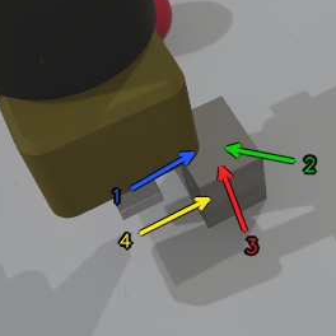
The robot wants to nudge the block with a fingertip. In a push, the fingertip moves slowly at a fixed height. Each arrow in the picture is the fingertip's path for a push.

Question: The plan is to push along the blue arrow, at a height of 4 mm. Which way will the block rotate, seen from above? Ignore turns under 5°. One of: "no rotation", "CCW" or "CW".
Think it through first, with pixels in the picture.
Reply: The push goes from (132, 188) to (192, 153).
In the picture, it goes mostly right.
The center of mass is at (215, 161). Projected to the push's height, it's at (218, 177).
The push's line passes above the center of mass.
Pushing right, above the center of mass, turns it clockwise.
Answer: CW
